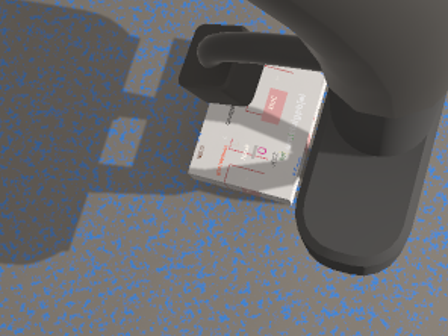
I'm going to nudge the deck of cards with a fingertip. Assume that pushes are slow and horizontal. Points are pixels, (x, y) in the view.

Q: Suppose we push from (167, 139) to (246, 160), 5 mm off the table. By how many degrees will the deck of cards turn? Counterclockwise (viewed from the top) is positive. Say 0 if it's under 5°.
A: 32
